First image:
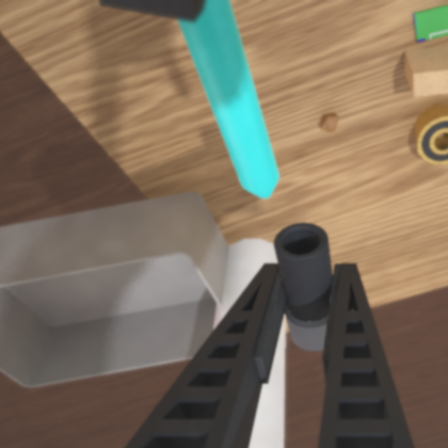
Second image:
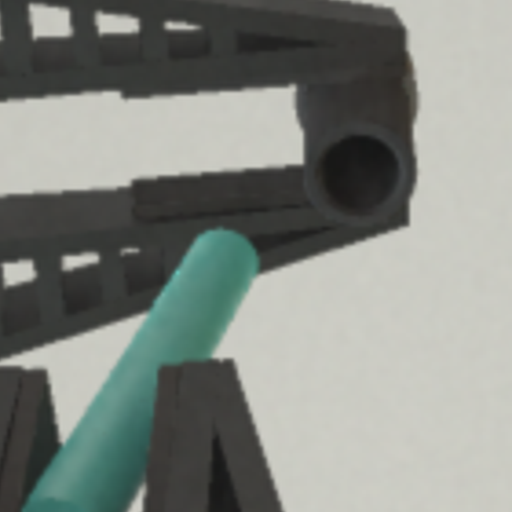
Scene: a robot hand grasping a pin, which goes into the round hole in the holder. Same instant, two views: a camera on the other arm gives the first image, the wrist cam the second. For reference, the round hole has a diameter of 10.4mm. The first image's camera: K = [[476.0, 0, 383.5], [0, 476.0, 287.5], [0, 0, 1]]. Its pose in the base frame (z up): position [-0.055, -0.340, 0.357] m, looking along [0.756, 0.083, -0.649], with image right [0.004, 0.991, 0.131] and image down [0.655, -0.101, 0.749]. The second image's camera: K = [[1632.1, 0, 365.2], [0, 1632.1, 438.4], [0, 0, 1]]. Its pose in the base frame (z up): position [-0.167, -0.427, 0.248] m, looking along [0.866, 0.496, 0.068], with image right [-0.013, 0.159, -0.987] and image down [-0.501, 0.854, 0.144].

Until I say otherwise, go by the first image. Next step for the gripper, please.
Tilt the pin's tail end 3° to the right and 10° further from the camera, pivoting on its tip. Shift the pin 6.1 mm to the right and 14.0 mm further from the camera. Then guide it straight in.
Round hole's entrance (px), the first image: (300, 239)
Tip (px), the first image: (265, 193)
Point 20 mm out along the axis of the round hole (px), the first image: (290, 179)
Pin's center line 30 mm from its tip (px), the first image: (221, 64)
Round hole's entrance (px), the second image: (360, 174)
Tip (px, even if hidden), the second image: (233, 245)
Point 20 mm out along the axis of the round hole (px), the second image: (363, 234)
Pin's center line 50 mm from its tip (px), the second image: (105, 461)
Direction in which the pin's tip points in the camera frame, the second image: [0.16, -0.49, 0.86]
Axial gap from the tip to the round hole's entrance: 27.2 mm
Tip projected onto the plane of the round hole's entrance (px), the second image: (244, 162)
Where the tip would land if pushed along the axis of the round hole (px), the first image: (285, 280)

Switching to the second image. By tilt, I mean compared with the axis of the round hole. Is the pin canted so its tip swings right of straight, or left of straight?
Right

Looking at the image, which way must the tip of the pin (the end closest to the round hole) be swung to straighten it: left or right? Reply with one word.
left

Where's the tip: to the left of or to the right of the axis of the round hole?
Left

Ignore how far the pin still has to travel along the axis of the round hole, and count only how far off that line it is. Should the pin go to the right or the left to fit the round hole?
It should go to the right.
